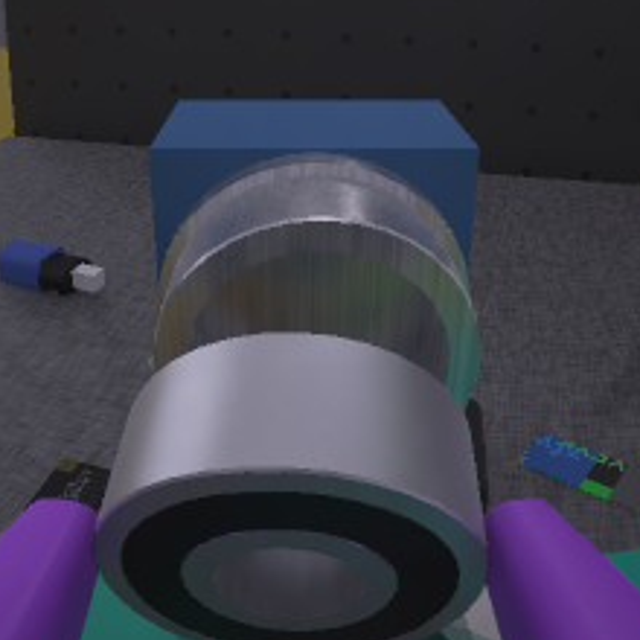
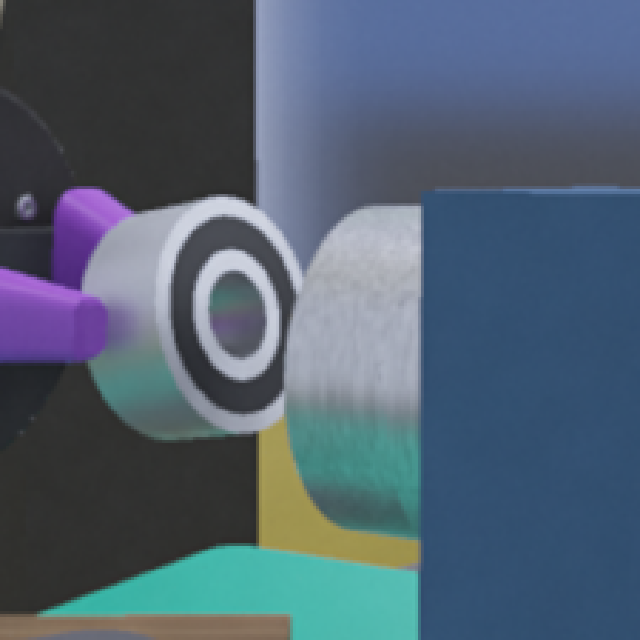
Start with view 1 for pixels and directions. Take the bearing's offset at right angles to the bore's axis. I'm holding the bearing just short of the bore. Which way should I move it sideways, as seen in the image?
Right.
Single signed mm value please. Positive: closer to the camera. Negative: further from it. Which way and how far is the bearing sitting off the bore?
6.7
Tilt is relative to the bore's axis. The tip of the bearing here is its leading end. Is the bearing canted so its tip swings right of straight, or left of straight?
Right
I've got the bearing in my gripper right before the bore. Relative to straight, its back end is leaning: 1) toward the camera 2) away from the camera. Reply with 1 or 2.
2
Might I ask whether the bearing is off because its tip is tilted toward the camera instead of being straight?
Yes
